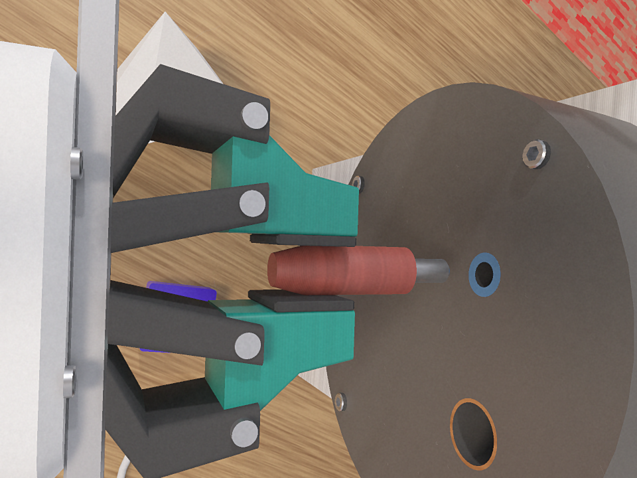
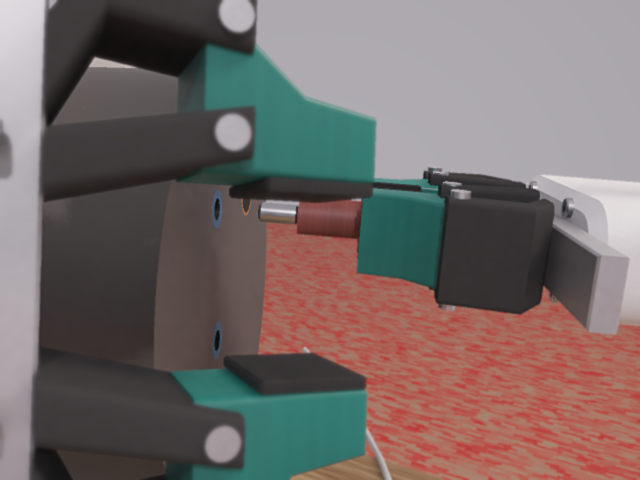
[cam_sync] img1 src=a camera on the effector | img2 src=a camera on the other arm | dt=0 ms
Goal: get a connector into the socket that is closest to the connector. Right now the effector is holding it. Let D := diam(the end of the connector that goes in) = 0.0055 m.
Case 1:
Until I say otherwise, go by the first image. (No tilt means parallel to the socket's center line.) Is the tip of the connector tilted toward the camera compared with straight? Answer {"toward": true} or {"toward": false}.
{"toward": true}

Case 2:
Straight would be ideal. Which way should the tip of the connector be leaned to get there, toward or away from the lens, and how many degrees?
Away from the lens, 3°

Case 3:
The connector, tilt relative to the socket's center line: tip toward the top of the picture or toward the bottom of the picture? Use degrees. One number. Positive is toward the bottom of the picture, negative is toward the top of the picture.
-3

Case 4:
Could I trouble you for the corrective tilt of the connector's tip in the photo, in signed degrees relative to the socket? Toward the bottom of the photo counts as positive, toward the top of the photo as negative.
+3°
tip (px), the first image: (444, 270)
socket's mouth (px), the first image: (484, 274)
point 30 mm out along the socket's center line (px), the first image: (377, 267)
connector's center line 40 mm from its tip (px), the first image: (279, 269)
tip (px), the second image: (259, 211)
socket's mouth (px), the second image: (217, 209)
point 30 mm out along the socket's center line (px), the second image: (325, 214)
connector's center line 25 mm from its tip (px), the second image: (350, 219)
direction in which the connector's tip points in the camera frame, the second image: [-1.00, -0.08, 0.04]
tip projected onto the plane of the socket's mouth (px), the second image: (216, 209)
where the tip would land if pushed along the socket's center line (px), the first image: (483, 273)

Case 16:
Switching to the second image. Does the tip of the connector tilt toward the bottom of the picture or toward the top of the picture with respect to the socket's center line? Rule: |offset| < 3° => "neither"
neither

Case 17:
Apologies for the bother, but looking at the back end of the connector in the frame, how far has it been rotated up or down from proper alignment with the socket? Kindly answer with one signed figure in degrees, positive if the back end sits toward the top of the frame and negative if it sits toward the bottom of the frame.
-2°

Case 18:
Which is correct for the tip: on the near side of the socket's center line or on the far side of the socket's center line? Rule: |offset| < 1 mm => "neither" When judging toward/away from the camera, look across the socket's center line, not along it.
neither
